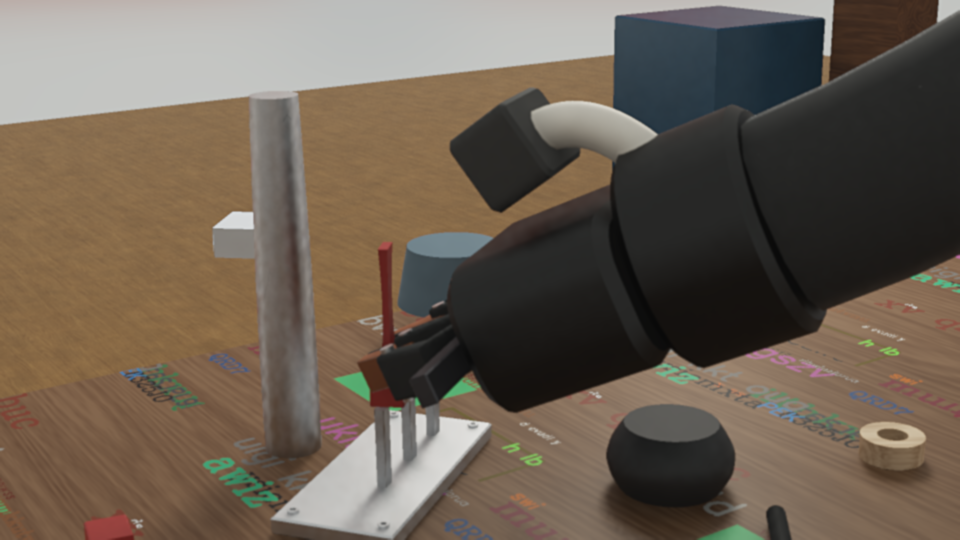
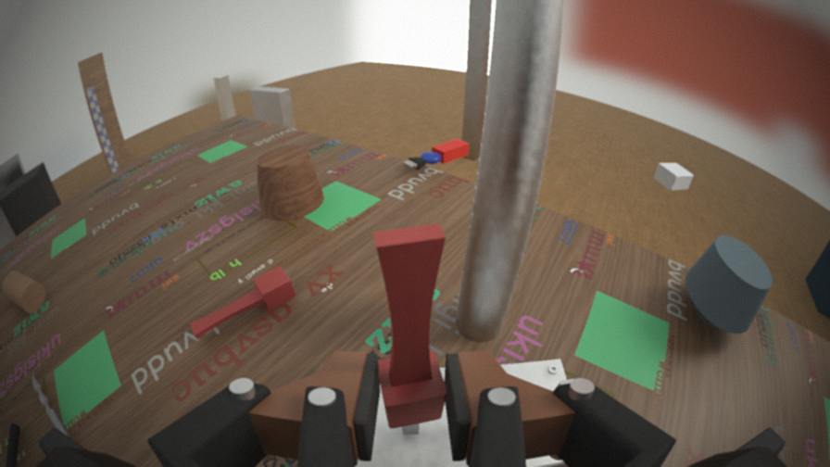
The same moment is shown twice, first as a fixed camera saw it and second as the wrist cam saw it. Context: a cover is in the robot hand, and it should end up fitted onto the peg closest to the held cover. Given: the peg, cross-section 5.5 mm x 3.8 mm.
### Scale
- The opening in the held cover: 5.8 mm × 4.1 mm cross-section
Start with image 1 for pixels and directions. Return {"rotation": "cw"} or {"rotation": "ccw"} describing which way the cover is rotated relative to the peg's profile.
{"rotation": "ccw"}
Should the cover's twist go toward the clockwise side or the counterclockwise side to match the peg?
clockwise
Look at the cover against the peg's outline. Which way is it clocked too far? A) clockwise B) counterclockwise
B
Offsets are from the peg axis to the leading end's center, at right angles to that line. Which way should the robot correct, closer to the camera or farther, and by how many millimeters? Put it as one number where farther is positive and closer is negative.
+1.2 mm
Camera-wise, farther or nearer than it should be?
Nearer
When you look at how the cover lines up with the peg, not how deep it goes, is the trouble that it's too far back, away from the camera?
No
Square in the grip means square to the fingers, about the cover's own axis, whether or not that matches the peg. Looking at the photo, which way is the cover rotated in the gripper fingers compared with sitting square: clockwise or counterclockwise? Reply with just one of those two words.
counterclockwise
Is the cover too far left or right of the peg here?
right
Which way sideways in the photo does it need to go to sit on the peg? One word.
left
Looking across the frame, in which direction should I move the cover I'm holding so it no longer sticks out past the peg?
To the left.
